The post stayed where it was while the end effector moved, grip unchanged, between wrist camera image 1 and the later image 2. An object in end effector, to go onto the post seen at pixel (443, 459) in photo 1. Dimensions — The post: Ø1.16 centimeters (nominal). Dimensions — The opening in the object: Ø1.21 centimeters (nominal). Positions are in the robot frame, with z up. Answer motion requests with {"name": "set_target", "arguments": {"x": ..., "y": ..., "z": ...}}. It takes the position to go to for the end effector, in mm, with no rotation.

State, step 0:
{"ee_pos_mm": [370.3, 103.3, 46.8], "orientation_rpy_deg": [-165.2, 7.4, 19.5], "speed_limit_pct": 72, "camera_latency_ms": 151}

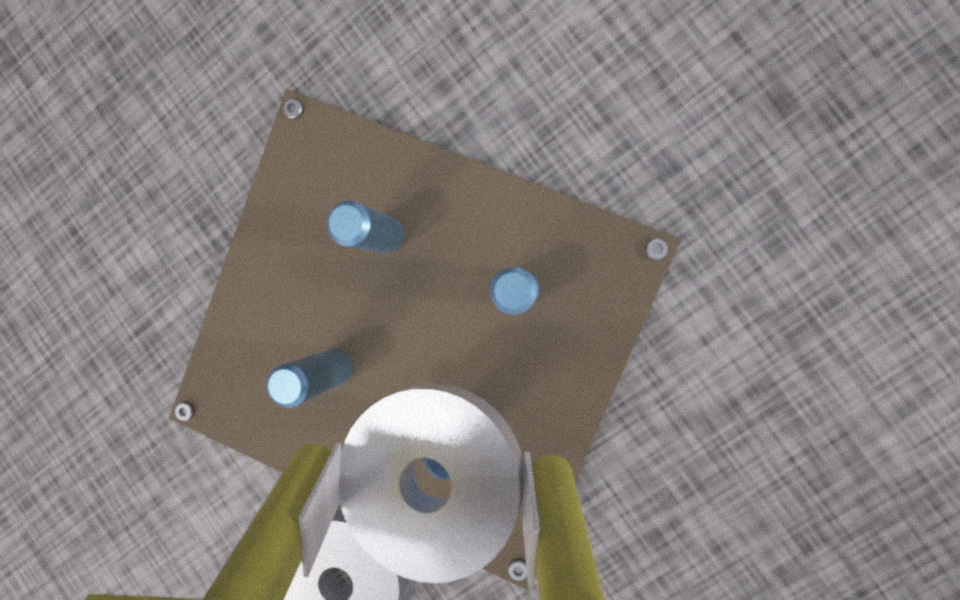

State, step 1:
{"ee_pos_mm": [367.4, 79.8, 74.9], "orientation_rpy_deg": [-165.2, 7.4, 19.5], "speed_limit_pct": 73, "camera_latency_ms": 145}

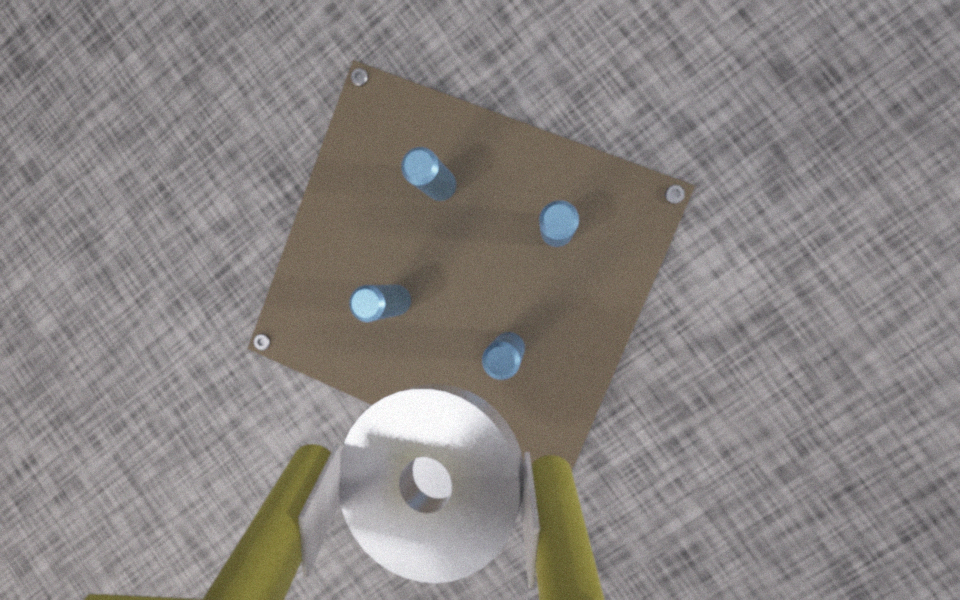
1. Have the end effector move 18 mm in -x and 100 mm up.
{"name": "set_target", "arguments": {"x": 349.4, "y": 79.8, "z": 174.9}}
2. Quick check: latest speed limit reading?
73%
